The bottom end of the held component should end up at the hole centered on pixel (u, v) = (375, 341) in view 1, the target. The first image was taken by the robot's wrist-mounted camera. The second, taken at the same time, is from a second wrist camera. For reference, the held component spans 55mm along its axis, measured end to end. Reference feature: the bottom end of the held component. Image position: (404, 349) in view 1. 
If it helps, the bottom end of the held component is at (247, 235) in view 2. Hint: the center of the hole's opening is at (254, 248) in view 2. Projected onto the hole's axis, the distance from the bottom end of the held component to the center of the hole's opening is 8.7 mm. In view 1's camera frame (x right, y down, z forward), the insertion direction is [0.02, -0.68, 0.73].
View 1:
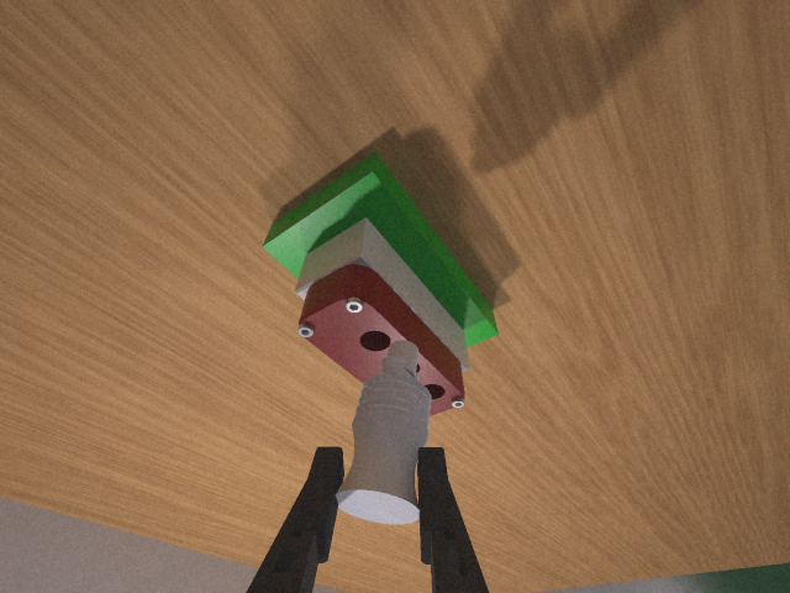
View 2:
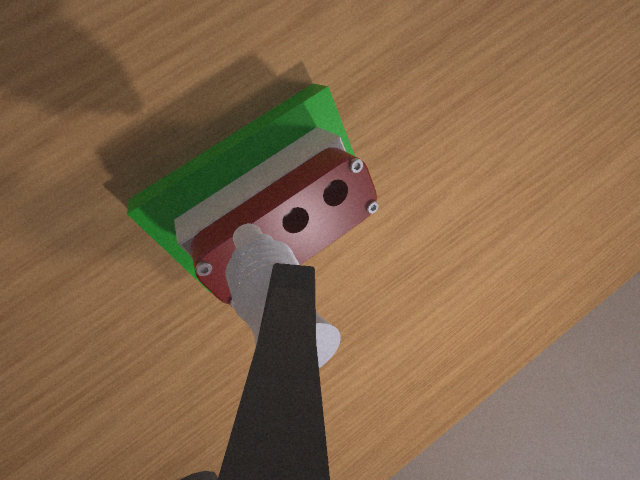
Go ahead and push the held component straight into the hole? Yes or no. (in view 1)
No. Swing the held component's back end 8° right, pivoting on its tip. Shift the held component 11.1 mm left and 6.2 mm to the far side. Then guide it straight in.
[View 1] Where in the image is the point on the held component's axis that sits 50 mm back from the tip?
(379, 489)
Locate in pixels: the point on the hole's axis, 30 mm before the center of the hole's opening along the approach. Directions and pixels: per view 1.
(370, 408)
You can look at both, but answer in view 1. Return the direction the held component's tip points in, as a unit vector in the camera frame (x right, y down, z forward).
[0.15, -0.68, 0.72]
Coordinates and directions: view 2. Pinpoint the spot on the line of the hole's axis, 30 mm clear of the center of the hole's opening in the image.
(276, 289)
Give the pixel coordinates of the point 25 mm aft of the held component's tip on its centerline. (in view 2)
(265, 278)
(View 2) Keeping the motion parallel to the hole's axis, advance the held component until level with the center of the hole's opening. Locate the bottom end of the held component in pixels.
(241, 225)
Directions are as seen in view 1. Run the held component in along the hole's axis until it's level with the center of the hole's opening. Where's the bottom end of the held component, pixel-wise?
(404, 331)
